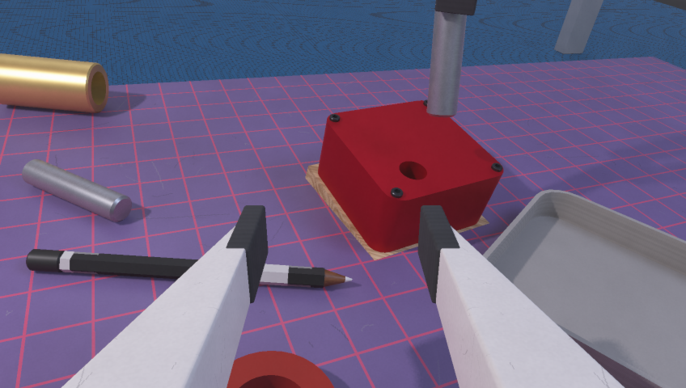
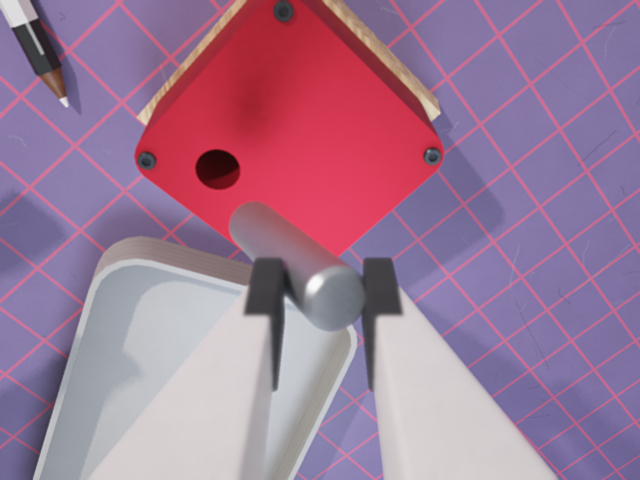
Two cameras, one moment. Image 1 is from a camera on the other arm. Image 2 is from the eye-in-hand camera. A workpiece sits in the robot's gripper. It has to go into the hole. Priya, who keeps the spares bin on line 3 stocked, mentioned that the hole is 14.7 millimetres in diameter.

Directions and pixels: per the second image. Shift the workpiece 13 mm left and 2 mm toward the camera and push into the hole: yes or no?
No. Swing the workpiece's back end 16 deg left and 18 deg away from the camera, pivoting on its leading end. Then make that move, and slide it straight in.
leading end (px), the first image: (441, 115)
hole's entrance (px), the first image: (413, 170)
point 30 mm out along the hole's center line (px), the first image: (430, 121)
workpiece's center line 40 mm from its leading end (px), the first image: (449, 28)
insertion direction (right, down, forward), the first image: [-0.17, 0.73, 0.66]
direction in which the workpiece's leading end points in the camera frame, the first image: [-0.02, 0.94, 0.33]
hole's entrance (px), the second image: (217, 169)
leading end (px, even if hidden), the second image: (252, 224)
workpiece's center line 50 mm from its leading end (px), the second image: (313, 278)
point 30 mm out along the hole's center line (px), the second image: (208, 215)
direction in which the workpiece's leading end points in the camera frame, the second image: [-0.37, -0.27, 0.89]
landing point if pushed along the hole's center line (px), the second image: (255, 181)
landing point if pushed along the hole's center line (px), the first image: (425, 159)
